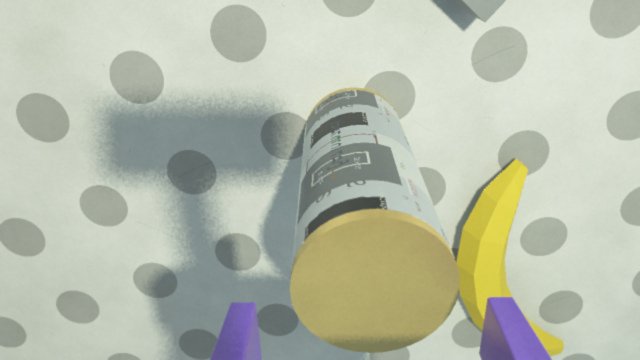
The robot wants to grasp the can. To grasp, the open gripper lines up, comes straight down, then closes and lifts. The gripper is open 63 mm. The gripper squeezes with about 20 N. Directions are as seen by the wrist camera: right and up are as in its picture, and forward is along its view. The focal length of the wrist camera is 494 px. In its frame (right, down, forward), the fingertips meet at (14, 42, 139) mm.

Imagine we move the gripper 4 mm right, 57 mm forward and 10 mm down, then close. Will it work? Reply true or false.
false

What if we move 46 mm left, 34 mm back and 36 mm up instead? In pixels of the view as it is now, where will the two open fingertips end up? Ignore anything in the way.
(23, 210) and (316, 202)

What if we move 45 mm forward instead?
(273, 294) and (442, 290)

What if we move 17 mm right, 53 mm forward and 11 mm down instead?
(318, 318) and (480, 315)

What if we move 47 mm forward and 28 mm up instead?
(274, 218) and (441, 214)

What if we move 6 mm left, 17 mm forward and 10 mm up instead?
(245, 283) and (444, 278)

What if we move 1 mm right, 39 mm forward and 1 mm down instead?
(274, 300) and (448, 296)
